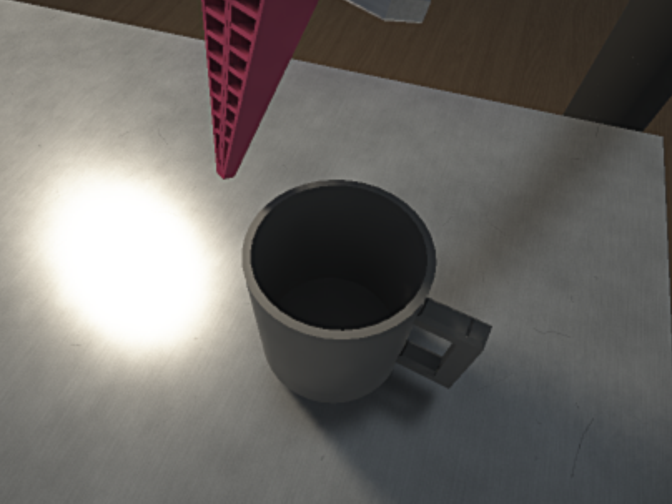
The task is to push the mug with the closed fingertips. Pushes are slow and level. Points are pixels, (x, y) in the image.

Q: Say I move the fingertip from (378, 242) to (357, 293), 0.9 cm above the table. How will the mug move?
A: It slides along with almost no turn.
